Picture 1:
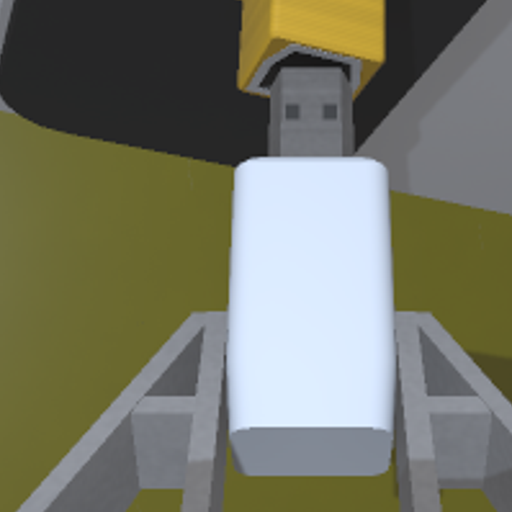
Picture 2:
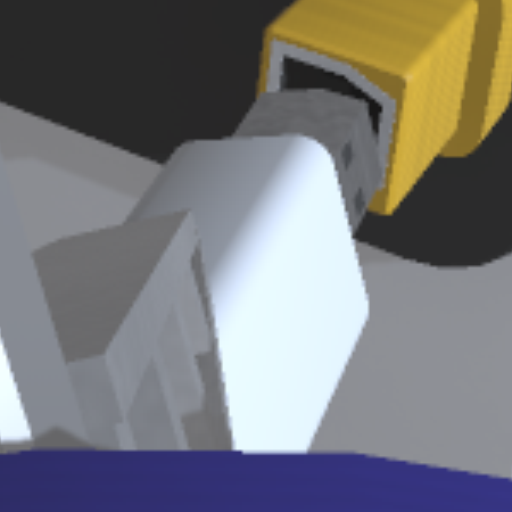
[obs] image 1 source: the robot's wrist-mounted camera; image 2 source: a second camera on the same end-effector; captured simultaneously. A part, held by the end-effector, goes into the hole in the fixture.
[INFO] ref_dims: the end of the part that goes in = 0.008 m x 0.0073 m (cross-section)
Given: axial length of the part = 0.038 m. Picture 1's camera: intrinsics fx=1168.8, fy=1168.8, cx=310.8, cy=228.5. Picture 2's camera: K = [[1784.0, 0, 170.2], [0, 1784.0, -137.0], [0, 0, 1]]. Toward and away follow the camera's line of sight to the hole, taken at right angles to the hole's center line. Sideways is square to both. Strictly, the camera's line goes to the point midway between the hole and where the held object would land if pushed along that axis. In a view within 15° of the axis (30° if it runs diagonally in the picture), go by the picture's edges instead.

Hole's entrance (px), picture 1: [309, 77]
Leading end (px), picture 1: [311, 90]
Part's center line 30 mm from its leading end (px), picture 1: [311, 364]
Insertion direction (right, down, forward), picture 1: [0.03, -0.90, 0.43]
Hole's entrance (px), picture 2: [326, 123]
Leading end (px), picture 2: [325, 139]
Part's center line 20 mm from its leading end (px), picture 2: [230, 303]
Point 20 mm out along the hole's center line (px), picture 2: [191, 271]
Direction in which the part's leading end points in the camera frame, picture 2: [0.35, -0.35, 0.87]
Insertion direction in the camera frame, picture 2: [0.48, -0.33, 0.81]
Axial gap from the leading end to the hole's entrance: 2.1 mm
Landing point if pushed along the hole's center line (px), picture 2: [337, 126]
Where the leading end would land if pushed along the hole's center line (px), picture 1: [311, 72]
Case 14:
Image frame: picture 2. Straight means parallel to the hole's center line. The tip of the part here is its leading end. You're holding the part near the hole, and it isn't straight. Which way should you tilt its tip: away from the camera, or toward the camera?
toward
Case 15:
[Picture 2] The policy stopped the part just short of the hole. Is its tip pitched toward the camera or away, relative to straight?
Its tip is pitched away from the camera.
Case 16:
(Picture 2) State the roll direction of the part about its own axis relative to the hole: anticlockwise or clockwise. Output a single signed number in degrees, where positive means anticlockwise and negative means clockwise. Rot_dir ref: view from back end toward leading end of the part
21
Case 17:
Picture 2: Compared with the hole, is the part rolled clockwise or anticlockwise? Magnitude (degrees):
Anticlockwise, 21°
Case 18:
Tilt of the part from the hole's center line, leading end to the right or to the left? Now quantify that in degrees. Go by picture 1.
Left, 1°
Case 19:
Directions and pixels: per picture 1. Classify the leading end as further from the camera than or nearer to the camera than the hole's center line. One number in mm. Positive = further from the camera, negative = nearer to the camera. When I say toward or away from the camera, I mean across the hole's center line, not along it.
-0.8
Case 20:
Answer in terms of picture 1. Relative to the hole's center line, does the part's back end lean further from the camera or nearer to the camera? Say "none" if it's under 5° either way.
Nearer
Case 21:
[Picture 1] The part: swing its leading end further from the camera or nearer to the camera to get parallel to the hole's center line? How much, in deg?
Nearer, 8°
